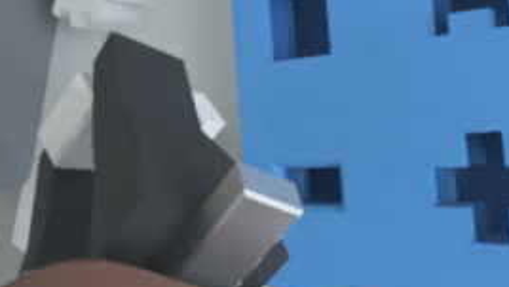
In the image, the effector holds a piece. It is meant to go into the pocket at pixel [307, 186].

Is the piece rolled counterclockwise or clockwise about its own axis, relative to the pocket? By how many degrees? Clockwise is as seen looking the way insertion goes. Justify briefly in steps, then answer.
Across its leading end, its midline runs from (177, 158) to (214, 111)
Matched to the pocket, that would run from (171, 136) to (221, 133)
So it's rolled about 42° counterclockwise
=> counterclockwise, 42°
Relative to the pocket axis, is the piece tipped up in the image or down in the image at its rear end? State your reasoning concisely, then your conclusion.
Leading end at (195, 135)
30 mm back along its center line: (107, 124)
If it were straight, that would be at (112, 138)
The difference has a component of 15.1 px up in the image
At about 4.45 px/mm, that's 15.1 / 4.45 = 3.4 mm
Its rear end leans asin(3.4 / 30) = 7° that way, so its leading end points down in the image
=> up
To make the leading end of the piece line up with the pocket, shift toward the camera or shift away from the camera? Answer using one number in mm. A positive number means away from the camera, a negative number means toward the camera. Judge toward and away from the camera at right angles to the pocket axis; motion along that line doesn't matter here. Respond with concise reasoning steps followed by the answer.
Leading end at (195, 135), pocket at (307, 186)
Gap along the axis ≈ 43.2 mm
Pushed straight in, it lands at (286, 131)
Its miss has a component of 13.4 px away from the camera
Scale that way ≈ 3.04 px/mm
Offset = 13.4 / 3.04 = 4.4 mm
=> -4.4
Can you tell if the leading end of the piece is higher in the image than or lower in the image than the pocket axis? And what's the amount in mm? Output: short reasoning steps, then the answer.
Leading end at (195, 135), pocket at (307, 186)
Gap along the axis ≈ 43.2 mm
Pushed straight in, it lands at (286, 131)
Its miss has a component of 57.2 px up in the image
Scale that way ≈ 3.47 px/mm
Offset = 57.2 / 3.47 = 16.5 mm
=> higher, 16.5 mm
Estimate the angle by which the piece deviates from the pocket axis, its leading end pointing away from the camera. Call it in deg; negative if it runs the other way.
-3
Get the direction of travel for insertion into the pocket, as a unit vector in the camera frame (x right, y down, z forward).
[0.71, 0.04, 0.70]
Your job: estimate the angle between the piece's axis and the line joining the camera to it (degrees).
42°
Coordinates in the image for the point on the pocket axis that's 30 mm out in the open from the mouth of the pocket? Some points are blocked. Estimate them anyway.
(247, 195)
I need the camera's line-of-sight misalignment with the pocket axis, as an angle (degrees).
30°
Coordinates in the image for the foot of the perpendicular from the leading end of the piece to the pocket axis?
(217, 200)
